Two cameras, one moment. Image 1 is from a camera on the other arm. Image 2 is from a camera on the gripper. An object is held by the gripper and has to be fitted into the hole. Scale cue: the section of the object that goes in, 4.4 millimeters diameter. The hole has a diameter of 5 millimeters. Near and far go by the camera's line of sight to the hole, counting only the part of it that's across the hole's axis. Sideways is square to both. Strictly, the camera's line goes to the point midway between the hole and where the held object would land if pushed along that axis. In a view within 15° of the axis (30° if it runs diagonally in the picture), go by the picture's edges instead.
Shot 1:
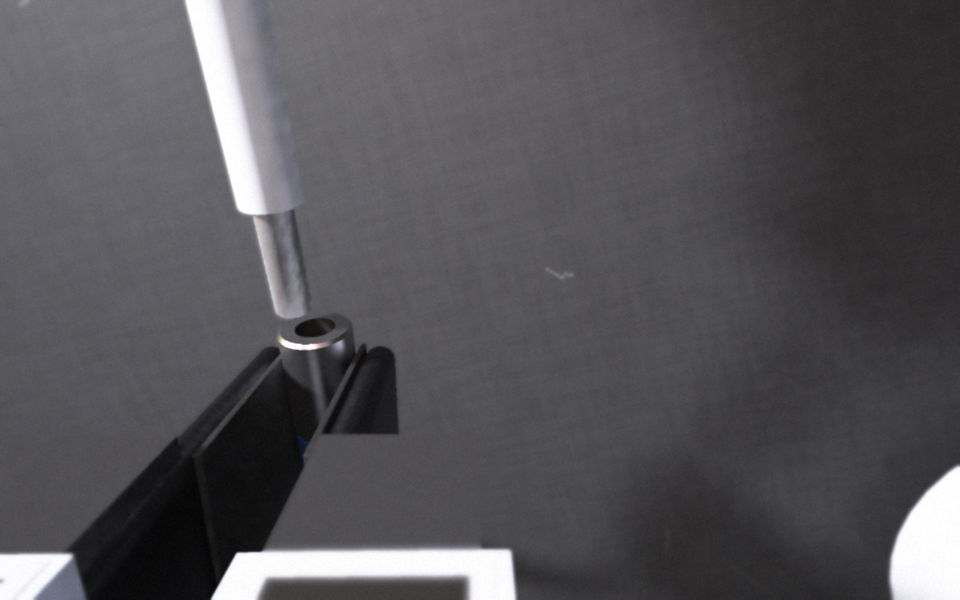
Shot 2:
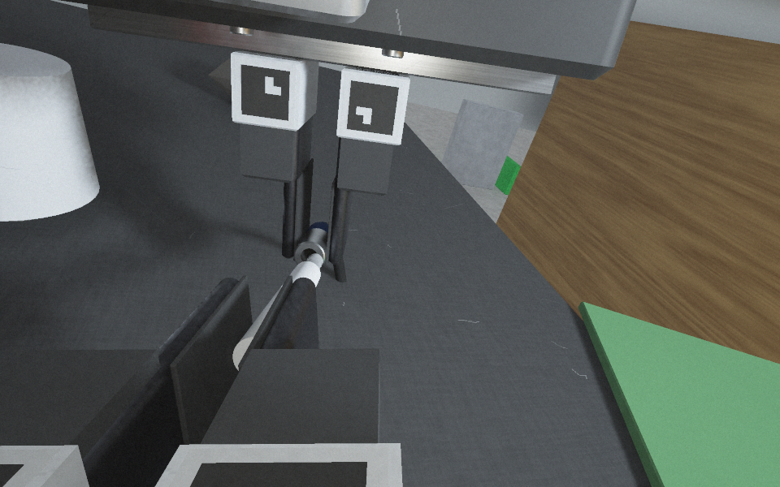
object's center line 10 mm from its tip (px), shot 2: (309, 269)
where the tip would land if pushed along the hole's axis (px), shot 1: (297, 327)
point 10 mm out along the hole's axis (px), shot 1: (303, 253)
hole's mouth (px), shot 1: (315, 327)
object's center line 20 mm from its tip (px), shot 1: (259, 148)
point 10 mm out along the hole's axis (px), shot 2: (303, 268)
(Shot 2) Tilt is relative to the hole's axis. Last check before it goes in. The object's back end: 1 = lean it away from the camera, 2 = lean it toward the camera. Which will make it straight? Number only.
1
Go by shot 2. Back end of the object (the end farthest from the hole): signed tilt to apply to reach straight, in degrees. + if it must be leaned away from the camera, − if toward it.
5°
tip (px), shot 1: (294, 309)
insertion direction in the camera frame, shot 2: [-0.01, -0.29, 0.96]
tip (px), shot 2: (315, 260)
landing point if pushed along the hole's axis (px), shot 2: (316, 257)
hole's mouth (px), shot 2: (309, 256)
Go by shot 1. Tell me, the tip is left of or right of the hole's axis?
left
